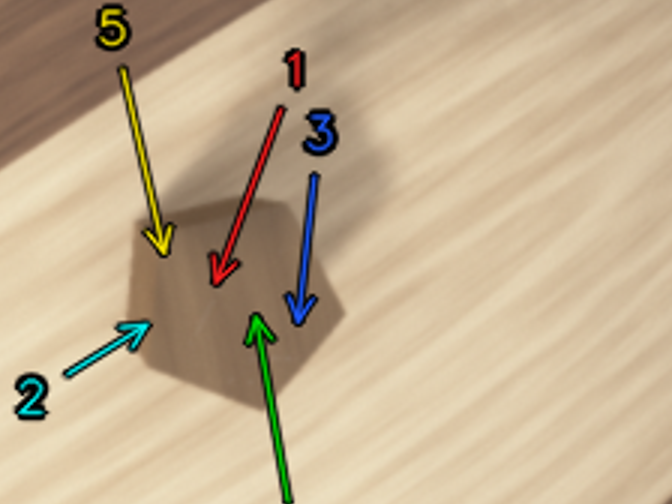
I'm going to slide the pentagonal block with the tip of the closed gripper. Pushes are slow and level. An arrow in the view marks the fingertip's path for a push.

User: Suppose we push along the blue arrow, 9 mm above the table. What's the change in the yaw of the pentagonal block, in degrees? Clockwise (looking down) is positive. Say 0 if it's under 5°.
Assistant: 31
